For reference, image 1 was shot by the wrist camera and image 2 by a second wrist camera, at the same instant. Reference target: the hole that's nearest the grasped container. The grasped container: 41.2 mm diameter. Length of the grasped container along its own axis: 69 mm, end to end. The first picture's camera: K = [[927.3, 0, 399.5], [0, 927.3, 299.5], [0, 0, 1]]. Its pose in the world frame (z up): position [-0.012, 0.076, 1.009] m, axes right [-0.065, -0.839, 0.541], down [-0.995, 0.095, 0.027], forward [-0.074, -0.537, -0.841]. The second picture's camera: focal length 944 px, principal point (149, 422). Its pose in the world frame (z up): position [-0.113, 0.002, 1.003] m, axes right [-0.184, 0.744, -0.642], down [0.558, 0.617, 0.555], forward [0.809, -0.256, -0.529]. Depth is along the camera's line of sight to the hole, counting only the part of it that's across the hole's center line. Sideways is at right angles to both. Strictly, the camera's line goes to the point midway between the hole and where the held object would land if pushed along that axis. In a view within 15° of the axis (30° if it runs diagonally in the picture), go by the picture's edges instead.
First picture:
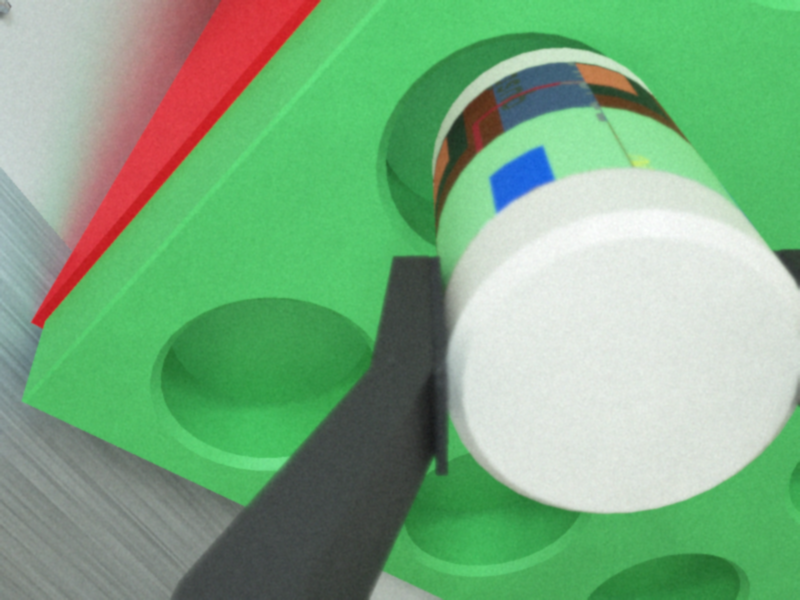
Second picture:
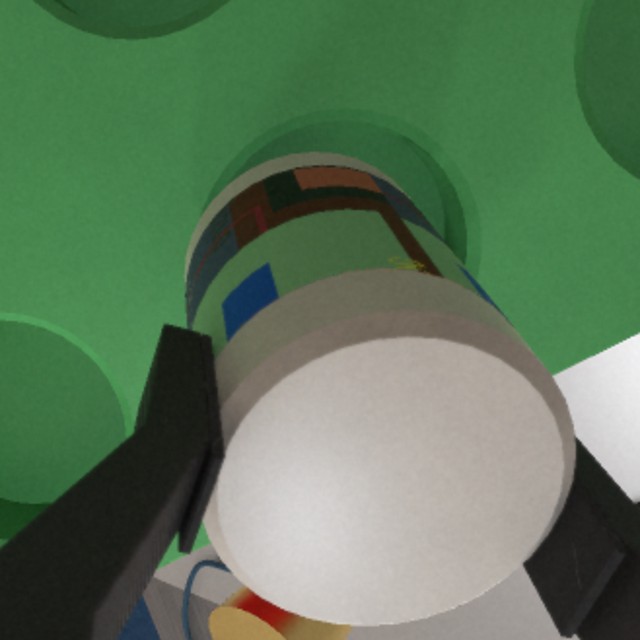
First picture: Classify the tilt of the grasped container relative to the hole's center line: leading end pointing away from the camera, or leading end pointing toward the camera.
away
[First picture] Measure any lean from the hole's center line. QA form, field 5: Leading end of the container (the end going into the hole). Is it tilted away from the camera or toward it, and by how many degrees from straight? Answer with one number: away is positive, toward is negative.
11°
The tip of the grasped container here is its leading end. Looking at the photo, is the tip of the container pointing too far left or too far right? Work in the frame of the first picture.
It's pointing too far right.
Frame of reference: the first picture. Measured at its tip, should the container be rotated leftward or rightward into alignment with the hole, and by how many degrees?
Leftward, 2°
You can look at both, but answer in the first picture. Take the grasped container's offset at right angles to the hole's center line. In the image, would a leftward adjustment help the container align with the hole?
Yes
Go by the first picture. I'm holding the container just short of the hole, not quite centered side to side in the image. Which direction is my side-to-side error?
Rightward.
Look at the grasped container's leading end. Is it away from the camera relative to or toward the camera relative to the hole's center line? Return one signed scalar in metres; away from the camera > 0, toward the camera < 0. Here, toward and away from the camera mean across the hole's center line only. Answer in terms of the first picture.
0.000
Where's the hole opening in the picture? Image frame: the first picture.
(512, 164)
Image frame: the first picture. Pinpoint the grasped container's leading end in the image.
(549, 162)
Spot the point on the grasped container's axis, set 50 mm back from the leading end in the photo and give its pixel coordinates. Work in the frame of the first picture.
(599, 303)
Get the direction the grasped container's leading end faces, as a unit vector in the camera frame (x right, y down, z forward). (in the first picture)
[0.01, -0.49, 0.87]
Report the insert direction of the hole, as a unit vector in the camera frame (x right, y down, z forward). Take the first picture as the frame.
[-0.11, -0.61, 0.78]
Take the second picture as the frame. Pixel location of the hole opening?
(335, 257)
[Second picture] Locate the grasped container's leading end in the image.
(303, 270)
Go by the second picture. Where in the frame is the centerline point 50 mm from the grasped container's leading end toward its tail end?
(357, 410)
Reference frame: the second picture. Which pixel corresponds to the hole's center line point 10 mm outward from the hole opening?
(342, 267)
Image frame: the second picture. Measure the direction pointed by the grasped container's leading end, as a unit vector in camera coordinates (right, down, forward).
[0.01, -0.49, 0.87]
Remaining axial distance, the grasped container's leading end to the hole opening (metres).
0.005 m
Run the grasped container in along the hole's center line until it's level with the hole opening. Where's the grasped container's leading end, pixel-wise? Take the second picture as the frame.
(301, 264)
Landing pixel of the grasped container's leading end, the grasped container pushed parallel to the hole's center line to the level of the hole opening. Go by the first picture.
(542, 148)
